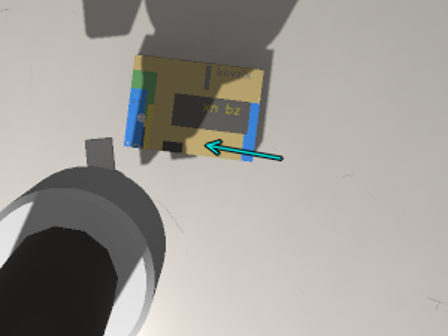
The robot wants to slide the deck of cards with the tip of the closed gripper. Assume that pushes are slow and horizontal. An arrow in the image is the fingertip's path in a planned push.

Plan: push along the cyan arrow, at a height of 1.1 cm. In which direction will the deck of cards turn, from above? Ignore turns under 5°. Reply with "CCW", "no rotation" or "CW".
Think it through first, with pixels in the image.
The push goes from (280, 158) to (207, 145).
In the image, it goes mostly left.
The center of mass is at (194, 107).
The push's line passes below the center of mass.
Pushing left, below the center of mass, turns it clockwise.
Answer: CW
